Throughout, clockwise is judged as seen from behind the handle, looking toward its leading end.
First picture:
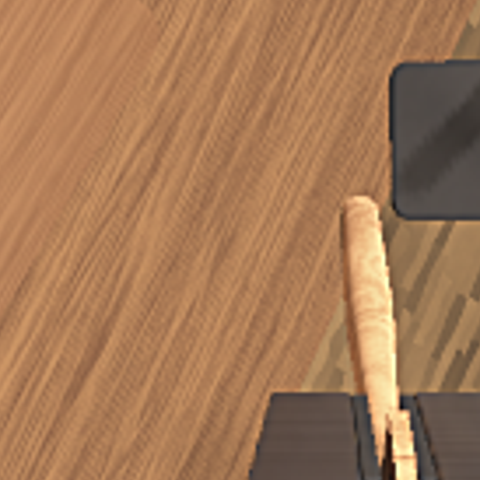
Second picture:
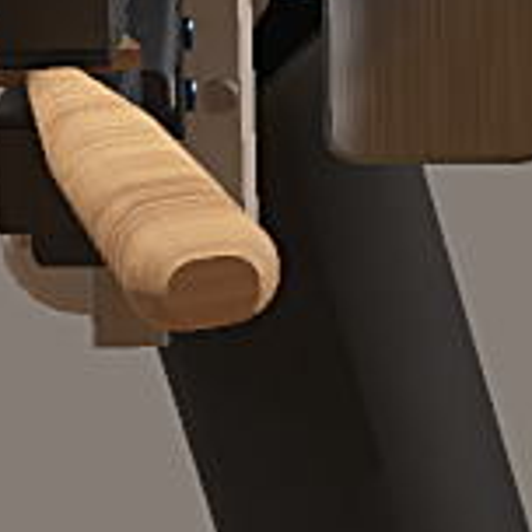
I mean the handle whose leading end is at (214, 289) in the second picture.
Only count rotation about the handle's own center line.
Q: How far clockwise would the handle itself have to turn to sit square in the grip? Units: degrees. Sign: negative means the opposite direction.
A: -5
